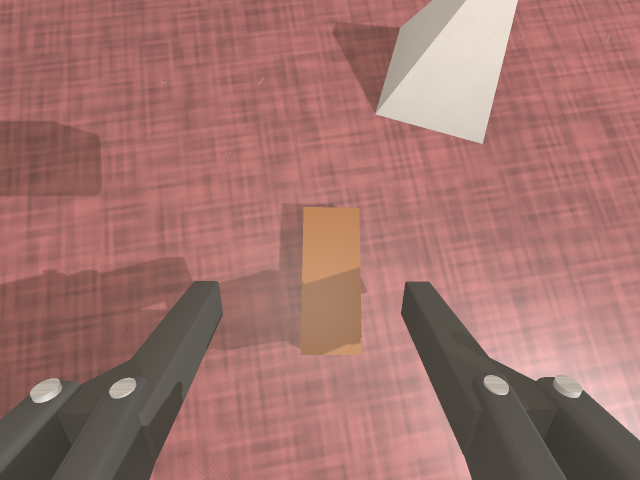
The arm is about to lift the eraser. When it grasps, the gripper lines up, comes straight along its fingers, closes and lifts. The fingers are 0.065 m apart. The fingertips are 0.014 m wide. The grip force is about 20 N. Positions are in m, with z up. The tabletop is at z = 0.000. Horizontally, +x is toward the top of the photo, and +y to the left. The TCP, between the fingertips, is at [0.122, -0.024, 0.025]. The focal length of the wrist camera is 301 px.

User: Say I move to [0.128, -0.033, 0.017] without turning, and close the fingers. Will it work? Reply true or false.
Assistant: false

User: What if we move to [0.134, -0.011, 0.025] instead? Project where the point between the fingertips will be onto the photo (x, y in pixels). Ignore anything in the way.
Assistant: [278, 263]

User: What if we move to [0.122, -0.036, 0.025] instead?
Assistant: [347, 298]

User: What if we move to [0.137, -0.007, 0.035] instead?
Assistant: [261, 251]

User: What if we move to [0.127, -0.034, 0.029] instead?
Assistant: [341, 283]
